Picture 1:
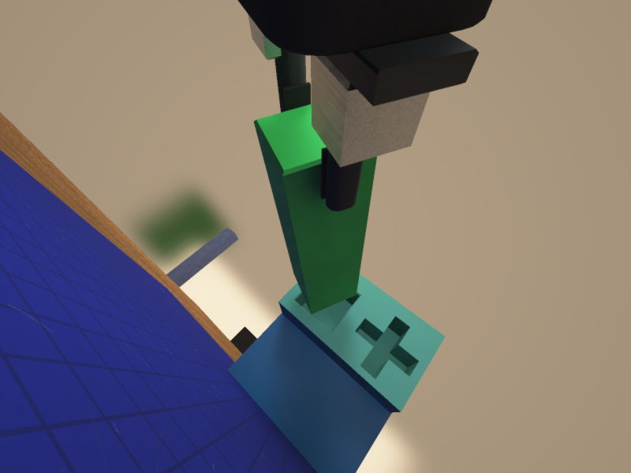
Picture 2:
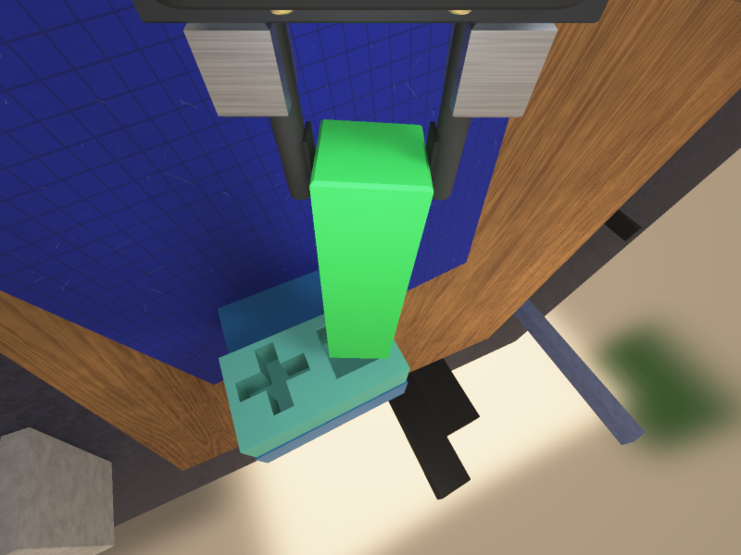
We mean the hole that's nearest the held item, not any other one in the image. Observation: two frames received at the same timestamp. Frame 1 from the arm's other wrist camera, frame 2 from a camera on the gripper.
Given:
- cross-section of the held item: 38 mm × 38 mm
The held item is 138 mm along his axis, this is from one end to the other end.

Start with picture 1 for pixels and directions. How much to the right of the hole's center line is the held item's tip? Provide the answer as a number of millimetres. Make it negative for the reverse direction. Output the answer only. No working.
-3.7
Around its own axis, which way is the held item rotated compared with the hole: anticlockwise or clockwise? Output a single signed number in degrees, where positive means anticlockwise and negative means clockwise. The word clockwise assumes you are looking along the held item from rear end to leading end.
-26
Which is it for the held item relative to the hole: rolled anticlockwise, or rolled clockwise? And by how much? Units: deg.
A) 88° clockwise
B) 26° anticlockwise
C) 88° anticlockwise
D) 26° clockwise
D
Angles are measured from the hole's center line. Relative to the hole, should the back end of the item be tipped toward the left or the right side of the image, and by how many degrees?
Toward the right side, 4 degrees
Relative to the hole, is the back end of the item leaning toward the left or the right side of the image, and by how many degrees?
Toward the left side, 4 degrees
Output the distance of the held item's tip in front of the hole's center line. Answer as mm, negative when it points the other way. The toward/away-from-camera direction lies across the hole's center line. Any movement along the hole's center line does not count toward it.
-5.4
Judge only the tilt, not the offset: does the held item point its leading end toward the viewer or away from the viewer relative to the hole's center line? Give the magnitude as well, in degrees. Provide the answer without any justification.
2° toward
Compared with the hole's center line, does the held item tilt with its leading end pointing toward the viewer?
Yes
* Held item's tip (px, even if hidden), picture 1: (324, 284)
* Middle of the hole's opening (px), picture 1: (327, 297)
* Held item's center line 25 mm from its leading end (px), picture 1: (322, 269)
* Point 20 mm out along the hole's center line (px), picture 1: (328, 288)
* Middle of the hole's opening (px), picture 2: (351, 341)
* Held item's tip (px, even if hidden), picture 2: (359, 332)
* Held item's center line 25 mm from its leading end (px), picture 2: (360, 314)
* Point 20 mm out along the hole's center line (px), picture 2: (349, 329)
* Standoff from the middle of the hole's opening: 14.5 mm
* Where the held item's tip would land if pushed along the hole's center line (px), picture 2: (360, 340)
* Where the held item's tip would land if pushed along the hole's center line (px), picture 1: (323, 291)
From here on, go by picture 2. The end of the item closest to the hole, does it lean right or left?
It leans left.
